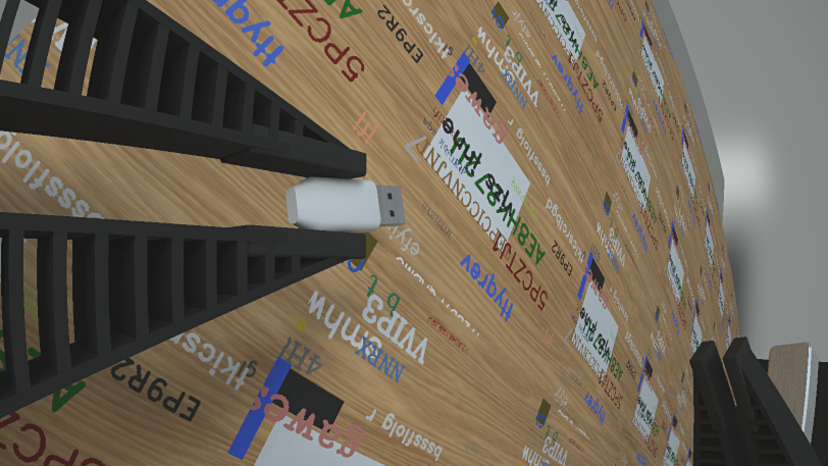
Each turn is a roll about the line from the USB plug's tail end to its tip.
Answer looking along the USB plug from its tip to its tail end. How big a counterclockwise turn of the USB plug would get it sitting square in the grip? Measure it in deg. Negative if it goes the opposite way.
6

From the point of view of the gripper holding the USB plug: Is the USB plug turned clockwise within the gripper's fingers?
No

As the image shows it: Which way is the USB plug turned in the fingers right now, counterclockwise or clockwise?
Counterclockwise
